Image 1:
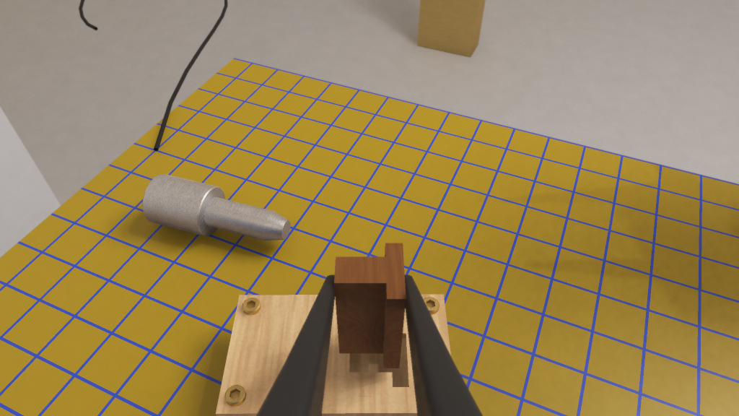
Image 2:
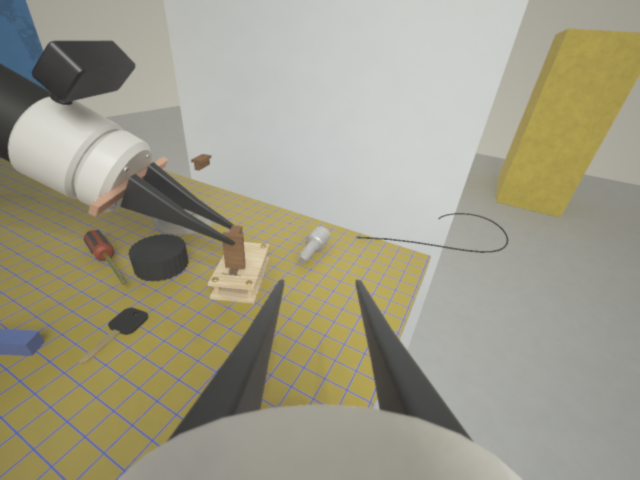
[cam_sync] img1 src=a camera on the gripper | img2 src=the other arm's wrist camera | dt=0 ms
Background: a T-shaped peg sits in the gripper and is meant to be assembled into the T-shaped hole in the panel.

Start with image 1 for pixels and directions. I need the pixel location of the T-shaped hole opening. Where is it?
(378, 359)
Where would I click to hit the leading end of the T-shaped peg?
(369, 340)
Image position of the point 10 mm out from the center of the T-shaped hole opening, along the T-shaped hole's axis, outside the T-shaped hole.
(378, 344)
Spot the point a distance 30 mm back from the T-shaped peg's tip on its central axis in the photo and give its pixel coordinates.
(369, 288)
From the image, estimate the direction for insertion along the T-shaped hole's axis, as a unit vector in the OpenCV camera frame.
[0.00, 0.69, 0.72]
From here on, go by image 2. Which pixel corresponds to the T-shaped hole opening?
(234, 269)
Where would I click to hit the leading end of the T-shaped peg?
(237, 262)
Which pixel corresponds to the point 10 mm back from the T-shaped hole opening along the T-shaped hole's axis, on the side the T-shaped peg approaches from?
(233, 261)
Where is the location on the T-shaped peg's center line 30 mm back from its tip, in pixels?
(235, 238)
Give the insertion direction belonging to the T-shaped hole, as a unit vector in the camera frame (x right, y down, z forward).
[-0.07, 0.84, 0.54]
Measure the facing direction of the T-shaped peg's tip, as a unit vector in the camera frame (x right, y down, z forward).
[-0.07, 0.83, 0.55]
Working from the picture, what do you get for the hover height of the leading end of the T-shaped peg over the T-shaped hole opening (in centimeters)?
0.65 cm
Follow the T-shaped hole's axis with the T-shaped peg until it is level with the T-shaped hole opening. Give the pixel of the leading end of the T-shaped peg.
(238, 267)
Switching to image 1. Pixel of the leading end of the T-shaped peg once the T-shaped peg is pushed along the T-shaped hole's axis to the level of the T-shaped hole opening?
(369, 350)
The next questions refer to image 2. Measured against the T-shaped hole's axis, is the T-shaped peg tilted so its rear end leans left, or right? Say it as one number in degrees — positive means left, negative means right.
0
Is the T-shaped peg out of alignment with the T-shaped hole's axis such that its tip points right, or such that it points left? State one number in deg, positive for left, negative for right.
0
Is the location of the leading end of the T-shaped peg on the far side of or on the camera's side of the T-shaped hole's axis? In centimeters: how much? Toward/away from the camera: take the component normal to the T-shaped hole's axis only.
far side, 0.19 cm
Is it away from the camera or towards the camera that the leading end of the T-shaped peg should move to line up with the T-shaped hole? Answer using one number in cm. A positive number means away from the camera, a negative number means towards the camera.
-0.19
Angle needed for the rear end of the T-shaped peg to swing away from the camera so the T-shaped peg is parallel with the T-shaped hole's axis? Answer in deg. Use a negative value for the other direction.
0
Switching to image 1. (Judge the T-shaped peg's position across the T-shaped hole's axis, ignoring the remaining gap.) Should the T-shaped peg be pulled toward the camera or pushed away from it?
pulled
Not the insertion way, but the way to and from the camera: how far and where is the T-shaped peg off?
3.2 mm too far from the camera
